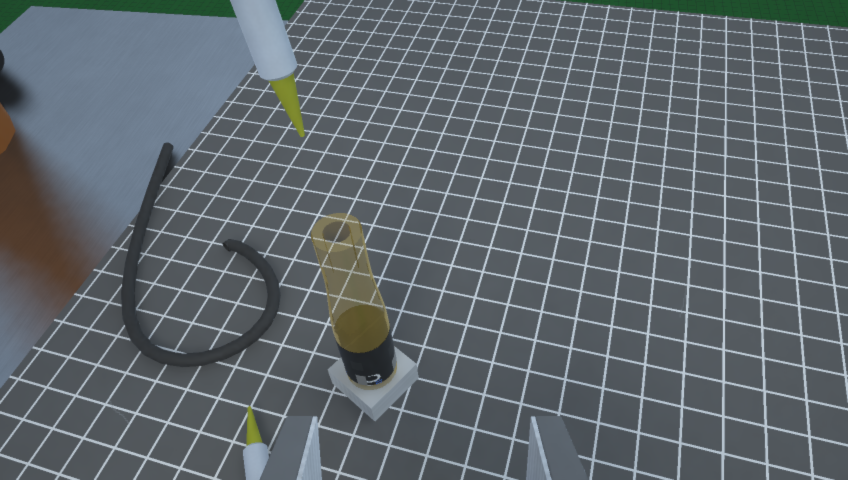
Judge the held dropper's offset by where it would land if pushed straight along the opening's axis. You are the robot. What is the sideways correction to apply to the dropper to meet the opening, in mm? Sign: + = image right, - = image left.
+2.1 mm
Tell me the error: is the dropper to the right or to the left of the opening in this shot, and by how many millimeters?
To the left, 2.1 millimeters
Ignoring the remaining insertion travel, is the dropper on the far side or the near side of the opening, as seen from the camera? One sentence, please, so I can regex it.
It is on the near side.
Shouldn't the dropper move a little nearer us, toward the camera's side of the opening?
No
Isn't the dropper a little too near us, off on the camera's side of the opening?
Yes
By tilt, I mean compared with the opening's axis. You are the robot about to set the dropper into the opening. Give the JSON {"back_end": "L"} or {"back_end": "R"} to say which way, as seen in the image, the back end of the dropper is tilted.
{"back_end": "L"}
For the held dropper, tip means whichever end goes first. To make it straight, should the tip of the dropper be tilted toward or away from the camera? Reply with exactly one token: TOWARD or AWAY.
AWAY
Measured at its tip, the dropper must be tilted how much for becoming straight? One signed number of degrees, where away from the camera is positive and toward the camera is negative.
+10°
